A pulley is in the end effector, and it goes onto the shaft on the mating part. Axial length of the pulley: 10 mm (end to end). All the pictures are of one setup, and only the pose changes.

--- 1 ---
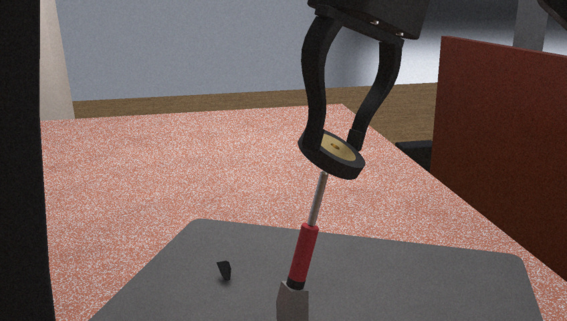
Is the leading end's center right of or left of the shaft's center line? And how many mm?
Left, 1 mm
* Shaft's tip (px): (324, 171)

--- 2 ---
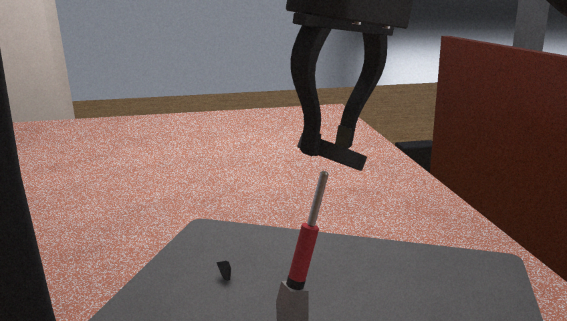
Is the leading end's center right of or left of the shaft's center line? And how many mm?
Right, 1 mm
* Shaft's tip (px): (324, 171)

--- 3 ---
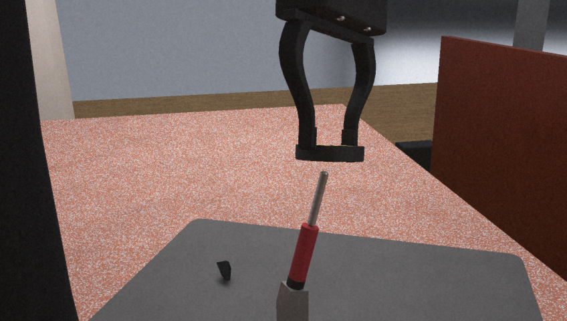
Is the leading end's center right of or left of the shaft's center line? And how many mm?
Right, 1 mm
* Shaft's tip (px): (324, 171)

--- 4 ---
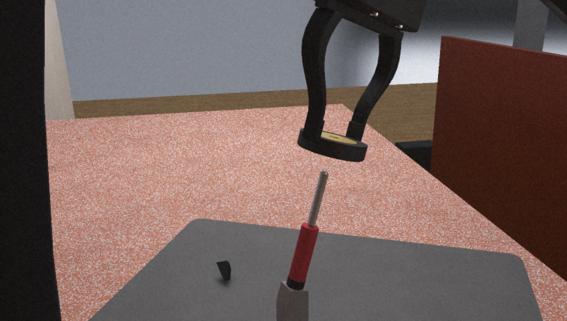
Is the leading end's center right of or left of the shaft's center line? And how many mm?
0 mm
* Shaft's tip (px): (324, 171)

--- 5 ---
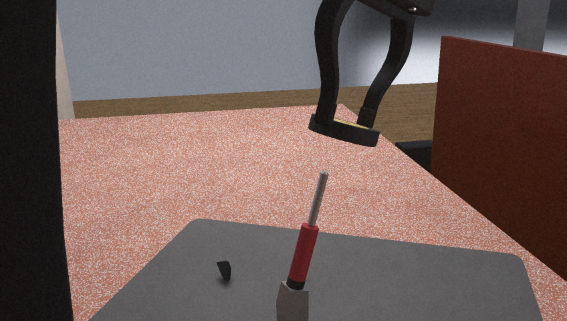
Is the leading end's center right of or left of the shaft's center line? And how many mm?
Right, 5 mm
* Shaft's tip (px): (324, 171)
